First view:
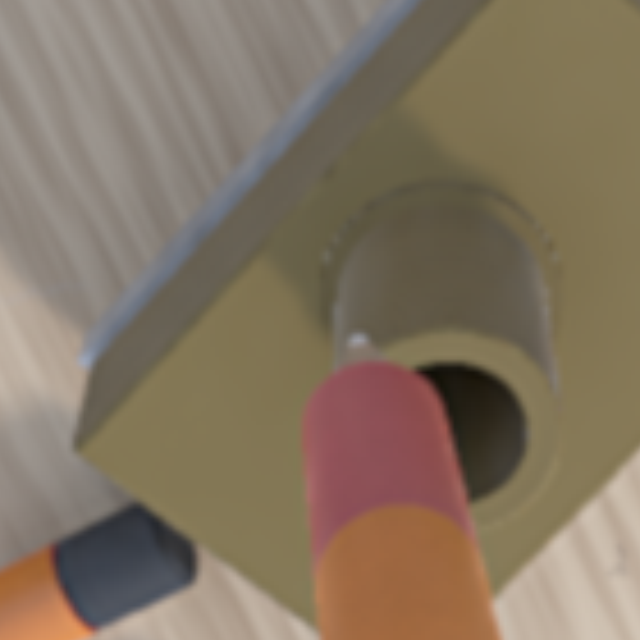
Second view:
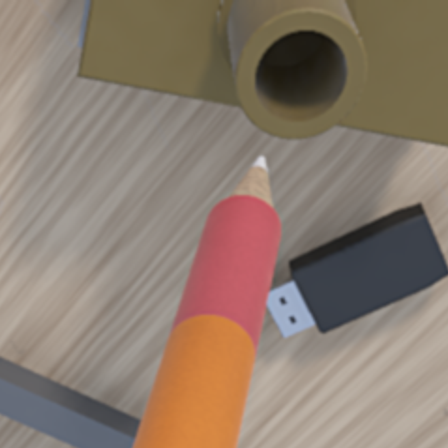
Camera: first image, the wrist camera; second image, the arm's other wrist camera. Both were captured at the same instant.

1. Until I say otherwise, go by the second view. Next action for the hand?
Swing the gripped marker's back end 10° right, pivoting on its leading end. Shift the gripped marker 9.5 mm right and 11.2 mm closer to the camera. Then slide it straight in.
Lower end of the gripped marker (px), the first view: (357,341)
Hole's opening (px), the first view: (448,434)
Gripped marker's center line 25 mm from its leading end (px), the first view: (371,418)
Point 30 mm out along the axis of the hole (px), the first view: (455,586)
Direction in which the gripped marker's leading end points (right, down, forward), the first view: [-0.08, -0.18, 0.98]
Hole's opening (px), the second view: (300,77)
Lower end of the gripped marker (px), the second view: (261,159)
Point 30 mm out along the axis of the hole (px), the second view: (317,140)
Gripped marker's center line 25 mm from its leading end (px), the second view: (245,221)
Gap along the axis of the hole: 3.8 mm
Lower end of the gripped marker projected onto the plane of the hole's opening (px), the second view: (260,151)
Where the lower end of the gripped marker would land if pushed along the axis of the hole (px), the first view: (358,325)

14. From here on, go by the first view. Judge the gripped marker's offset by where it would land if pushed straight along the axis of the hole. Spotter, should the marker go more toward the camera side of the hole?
No

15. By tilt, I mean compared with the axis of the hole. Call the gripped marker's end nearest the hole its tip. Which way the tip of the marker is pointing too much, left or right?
It points too much to the left.

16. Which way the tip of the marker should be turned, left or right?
It should be turned to the right.
